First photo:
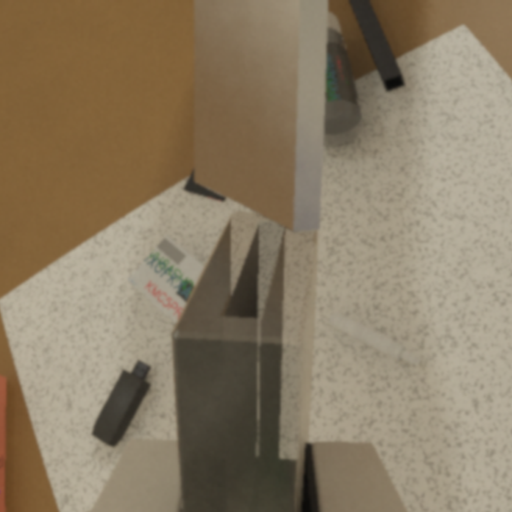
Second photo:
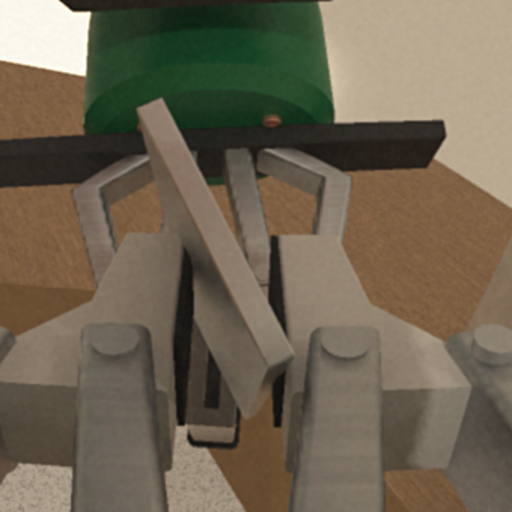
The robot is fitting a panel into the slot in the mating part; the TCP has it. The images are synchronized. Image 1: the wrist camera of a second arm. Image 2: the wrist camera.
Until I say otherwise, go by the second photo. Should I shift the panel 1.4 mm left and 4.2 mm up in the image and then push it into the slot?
No. Swing the panel's back end 4° up in the image, pivoting on its tip. Roll it 30° clockwise, as seen from its back end. Then make that move, and slide it straight in.

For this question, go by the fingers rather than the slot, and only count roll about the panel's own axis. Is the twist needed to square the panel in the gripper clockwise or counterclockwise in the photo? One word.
clockwise

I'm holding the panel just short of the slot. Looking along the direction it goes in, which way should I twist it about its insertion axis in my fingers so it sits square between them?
Clockwise

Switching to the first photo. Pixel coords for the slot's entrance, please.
(259, 260)

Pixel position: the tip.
(247, 202)

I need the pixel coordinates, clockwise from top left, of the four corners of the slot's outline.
(259, 220), (285, 221), (259, 317), (223, 315)

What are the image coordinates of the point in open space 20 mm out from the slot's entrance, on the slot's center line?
(260, 66)

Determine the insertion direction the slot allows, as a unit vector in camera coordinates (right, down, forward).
[0.00, 0.86, 0.51]

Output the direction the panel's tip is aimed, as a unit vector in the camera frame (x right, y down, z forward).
[-0.01, 0.89, 0.45]

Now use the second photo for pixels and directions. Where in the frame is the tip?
(222, 360)

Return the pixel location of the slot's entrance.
(215, 346)

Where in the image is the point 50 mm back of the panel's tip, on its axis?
(218, 316)

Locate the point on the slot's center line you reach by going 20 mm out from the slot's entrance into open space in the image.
(214, 324)

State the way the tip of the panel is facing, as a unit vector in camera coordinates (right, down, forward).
[0.01, 0.35, 0.94]

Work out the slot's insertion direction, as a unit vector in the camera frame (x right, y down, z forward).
[0.00, 0.42, 0.91]

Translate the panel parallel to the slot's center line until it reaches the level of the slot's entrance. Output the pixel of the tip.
(222, 365)

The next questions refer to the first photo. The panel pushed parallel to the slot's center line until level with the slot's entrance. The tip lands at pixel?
(247, 247)
